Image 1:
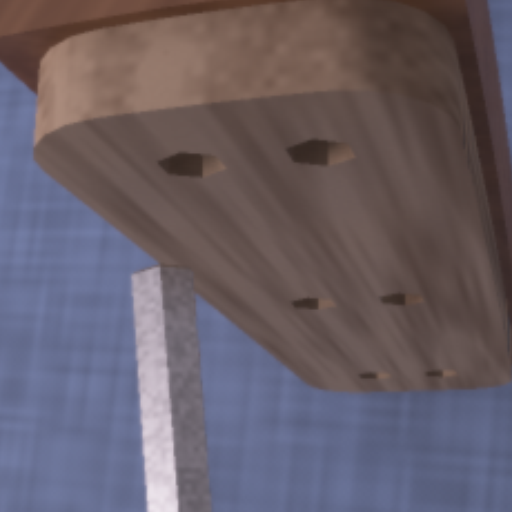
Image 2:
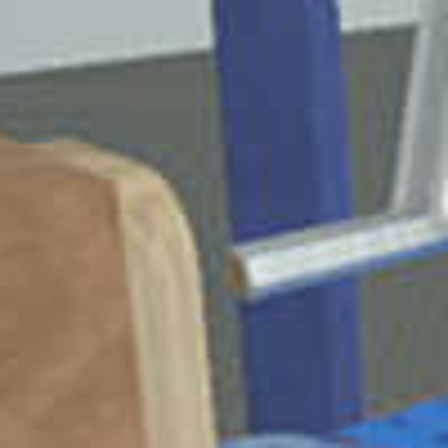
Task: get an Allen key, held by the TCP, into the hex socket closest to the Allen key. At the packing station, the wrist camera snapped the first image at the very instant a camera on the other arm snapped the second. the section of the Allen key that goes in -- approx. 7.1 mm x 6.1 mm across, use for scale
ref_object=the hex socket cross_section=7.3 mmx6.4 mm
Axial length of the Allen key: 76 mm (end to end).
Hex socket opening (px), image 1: (191, 165)
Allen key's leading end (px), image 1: (162, 273)
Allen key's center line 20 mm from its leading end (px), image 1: (177, 465)
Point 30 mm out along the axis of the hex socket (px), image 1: (185, 454)
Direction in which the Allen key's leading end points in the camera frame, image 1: [-0.08, -0.98, 0.15]
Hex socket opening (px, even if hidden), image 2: (142, 271)
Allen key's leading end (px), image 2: (235, 275)
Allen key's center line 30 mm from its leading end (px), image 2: (413, 231)
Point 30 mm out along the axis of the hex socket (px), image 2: (346, 233)
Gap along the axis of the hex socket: 11.0 mm
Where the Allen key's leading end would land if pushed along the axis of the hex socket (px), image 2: (156, 290)
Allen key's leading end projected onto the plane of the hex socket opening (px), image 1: (165, 174)
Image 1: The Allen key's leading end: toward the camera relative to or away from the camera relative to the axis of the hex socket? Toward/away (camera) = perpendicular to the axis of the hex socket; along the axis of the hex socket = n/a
Away
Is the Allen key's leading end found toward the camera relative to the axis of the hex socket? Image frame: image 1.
No
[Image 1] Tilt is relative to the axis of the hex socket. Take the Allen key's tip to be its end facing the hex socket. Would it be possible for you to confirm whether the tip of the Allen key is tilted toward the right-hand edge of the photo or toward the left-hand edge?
It is tilted toward the left-hand edge.
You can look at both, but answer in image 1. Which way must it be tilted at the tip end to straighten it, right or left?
right
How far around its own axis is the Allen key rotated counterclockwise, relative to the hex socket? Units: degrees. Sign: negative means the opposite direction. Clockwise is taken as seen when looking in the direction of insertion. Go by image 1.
-15
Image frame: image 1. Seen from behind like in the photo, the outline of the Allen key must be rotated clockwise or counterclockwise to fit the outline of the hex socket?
counterclockwise
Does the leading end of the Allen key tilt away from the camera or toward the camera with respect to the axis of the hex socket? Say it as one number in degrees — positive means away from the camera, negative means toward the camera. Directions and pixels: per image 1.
3
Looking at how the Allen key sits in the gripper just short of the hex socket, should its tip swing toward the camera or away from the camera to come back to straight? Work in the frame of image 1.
Its tip should swing 3° toward the camera.
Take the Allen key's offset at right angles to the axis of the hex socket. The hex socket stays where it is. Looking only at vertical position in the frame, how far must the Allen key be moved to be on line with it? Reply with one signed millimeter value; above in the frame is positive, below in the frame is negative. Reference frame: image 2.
+2.7 mm
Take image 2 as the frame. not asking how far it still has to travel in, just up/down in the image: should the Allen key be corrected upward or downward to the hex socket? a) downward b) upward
b
